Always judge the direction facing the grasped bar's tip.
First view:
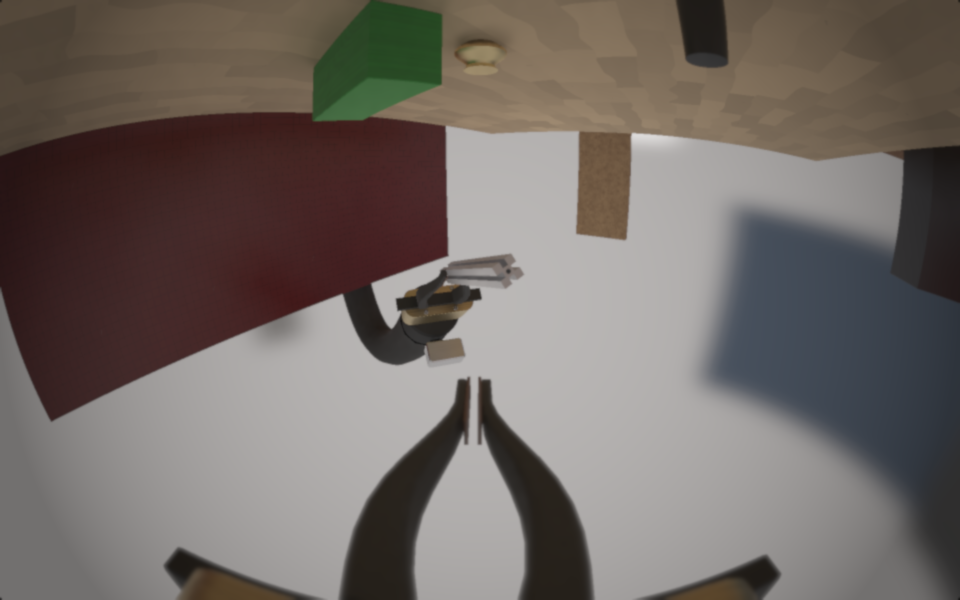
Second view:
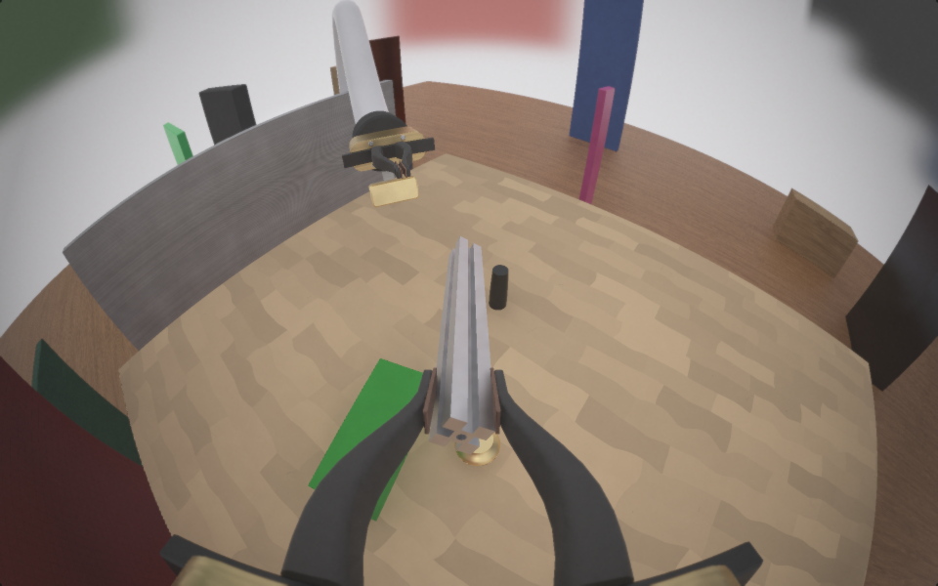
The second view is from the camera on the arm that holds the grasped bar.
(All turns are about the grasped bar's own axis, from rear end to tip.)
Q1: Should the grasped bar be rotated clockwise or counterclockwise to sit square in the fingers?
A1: Clockwise
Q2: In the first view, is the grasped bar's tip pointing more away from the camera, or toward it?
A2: Toward
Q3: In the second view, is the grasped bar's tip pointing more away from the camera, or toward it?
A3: Away
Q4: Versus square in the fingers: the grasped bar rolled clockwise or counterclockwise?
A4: Counterclockwise
